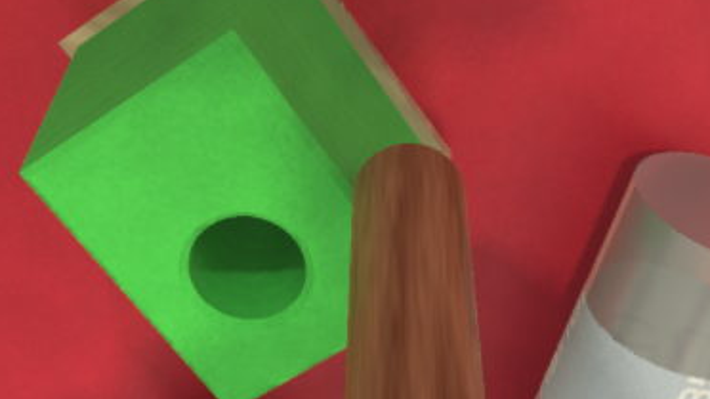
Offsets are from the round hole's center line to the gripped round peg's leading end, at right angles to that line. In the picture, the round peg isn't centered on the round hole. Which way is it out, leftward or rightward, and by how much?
Rightward, 18 mm
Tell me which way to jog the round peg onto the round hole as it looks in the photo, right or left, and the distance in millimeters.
Left, 18 millimeters
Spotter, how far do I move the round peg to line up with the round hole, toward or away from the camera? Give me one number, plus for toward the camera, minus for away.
-14 mm
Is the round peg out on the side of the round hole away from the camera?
No
